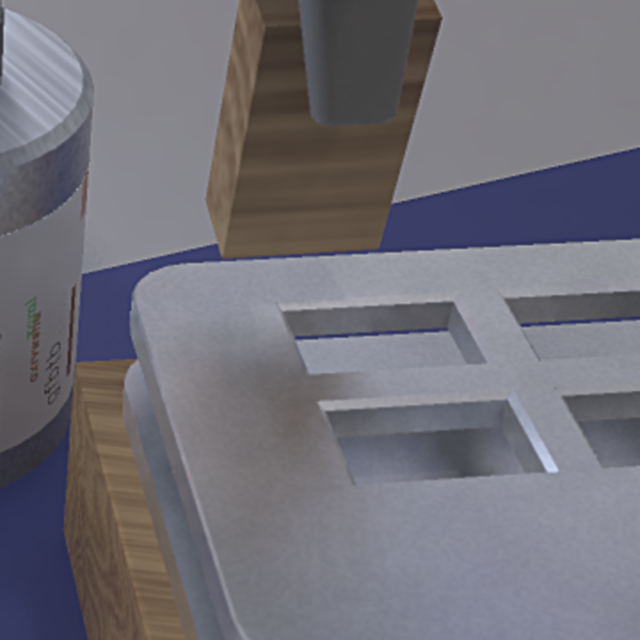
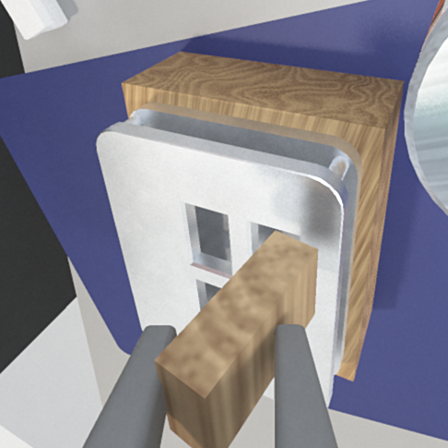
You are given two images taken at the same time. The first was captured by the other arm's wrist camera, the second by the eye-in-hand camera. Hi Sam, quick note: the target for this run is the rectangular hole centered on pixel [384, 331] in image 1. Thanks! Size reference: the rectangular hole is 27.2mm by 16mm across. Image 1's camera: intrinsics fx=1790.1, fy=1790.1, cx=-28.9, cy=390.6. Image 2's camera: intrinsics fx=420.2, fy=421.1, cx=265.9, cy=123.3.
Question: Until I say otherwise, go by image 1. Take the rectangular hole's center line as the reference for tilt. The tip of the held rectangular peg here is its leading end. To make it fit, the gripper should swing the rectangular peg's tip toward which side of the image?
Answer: Right

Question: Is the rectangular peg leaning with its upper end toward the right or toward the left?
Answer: Its upper end is leaning toward the right.

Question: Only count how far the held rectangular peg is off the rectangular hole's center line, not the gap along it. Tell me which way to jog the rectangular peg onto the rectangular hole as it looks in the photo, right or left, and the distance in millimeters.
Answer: Right, 16 millimeters

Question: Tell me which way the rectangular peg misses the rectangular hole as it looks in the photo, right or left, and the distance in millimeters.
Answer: Left, 16 millimeters

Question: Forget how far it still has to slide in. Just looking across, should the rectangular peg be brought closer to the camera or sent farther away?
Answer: closer

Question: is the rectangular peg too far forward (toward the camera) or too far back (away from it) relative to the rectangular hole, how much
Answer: too far back, 6 mm

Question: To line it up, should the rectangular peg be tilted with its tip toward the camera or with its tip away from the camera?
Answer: Tilt it 9° with its tip toward the camera.
